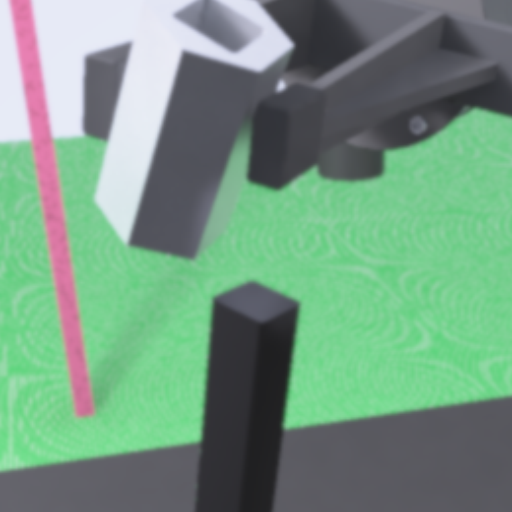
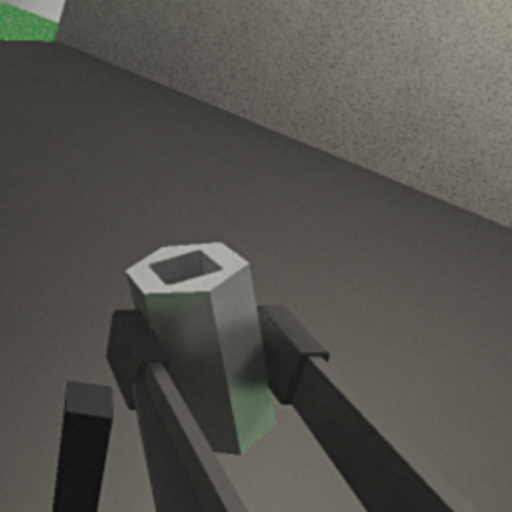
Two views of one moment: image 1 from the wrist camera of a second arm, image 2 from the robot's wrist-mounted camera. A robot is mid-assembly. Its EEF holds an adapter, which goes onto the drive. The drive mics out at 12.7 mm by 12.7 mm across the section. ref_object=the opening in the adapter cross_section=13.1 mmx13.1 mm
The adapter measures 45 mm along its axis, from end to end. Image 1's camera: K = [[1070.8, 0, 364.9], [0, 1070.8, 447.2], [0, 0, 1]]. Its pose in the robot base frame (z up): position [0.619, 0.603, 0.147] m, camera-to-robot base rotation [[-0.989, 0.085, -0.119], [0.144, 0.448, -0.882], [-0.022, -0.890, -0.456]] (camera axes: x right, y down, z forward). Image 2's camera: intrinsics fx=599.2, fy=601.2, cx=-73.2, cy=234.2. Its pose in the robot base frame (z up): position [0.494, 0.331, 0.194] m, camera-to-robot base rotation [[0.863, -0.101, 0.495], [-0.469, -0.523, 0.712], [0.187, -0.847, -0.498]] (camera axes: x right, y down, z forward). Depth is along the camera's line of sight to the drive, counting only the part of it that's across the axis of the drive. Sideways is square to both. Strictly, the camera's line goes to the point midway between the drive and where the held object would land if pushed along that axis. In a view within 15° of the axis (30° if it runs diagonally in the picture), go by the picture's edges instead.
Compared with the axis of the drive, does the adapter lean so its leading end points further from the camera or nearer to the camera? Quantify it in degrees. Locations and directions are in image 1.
16° further
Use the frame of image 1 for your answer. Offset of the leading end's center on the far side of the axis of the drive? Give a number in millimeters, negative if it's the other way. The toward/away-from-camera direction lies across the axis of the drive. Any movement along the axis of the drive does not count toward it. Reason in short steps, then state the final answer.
Image 1: leading end at x=161, y=216, drive at x=256, y=300
Image 2: leading end at x=215, y=420, drive at x=89, y=398
Let g be the gap along the axis, d the offset away from image 1's camera, and s the offset to the right in image 1
s ≈ -19.9 mm
In image 1 it looks 14.6 mm out along the axis: 0.89 g + 0.45 d + 0.02 s = 14.6
In image 2 it looks 1.1 mm out along the axis: 0.75 g - 0.47 d - 0.47 s = 1.1
Solving: g = 4.4 mm, d = 24.6 mm
Final answer: 24.6
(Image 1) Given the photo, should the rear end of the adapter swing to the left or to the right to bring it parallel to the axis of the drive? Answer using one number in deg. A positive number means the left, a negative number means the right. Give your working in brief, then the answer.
Leading end at x=161, y=216
30 mm back along its center line: x=198, y=93
If it were straight, that would be at x=169, y=68
The difference has a component of 32.8 px to the right
At about 5.42 px/mm, that's 32.8 / 5.42 = 6.1 mm
Its rear end leans asin(6.1 / 30) = 12° that way, so its leading end points to the left
Final answer: 12
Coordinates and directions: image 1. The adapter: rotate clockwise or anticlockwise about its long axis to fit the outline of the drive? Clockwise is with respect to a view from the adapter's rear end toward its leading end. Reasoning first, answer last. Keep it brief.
Across its leading end, its midline runs from x=112, y=186 to x=210, y=246
Matched to the drive, that would run from x=122, y=181 to x=201, y=252
So it's rolled about 14° anticlockwise
Final answer: clockwise
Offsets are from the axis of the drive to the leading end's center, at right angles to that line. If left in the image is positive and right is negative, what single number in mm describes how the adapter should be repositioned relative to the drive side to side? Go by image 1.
-19.9 mm
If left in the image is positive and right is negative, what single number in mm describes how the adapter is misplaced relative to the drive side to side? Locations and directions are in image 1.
+19.9 mm
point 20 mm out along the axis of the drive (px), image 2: x=97, y=341
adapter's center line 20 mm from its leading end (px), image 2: x=202, y=355
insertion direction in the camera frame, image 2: [0.02, 0.89, 0.46]
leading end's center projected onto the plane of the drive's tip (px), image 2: x=212, y=433
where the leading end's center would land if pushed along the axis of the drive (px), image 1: x=160, y=236
